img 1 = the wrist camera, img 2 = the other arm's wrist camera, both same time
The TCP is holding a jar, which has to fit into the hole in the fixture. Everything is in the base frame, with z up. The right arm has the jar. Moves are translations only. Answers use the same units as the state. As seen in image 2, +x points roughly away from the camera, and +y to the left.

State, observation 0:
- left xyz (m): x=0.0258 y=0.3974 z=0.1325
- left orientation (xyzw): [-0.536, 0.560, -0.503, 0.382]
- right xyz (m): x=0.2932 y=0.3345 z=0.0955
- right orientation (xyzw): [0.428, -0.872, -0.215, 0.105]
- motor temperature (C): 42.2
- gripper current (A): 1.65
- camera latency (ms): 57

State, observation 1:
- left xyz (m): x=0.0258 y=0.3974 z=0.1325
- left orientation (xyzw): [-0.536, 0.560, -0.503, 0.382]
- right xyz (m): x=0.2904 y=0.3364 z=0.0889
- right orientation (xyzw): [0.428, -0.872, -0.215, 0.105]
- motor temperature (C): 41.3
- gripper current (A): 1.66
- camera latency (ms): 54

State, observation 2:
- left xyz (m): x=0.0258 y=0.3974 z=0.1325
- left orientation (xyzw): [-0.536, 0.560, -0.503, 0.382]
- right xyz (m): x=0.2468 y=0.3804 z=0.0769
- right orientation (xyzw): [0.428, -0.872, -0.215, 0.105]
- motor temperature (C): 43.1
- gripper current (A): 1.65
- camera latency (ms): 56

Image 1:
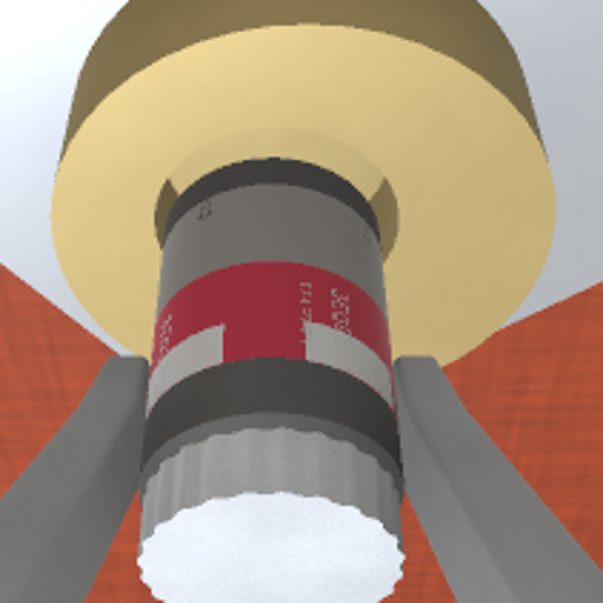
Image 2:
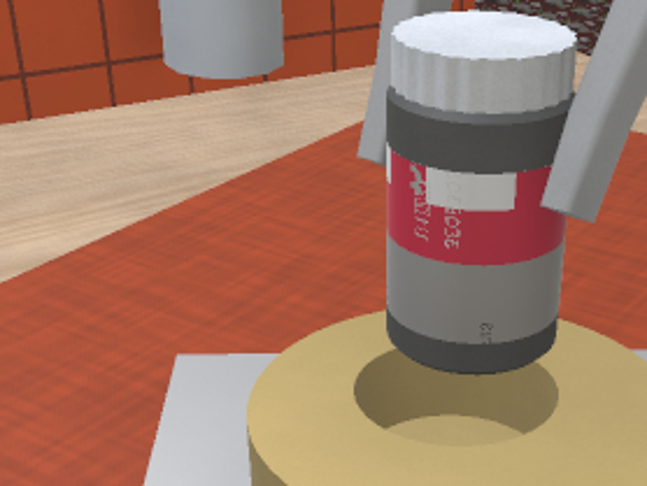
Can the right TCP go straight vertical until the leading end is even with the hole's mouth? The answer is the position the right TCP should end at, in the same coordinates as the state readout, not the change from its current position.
x=0.2468 y=0.3804 z=0.0647

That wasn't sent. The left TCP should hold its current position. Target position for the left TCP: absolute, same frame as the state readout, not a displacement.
x=0.0258 y=0.3974 z=0.1325
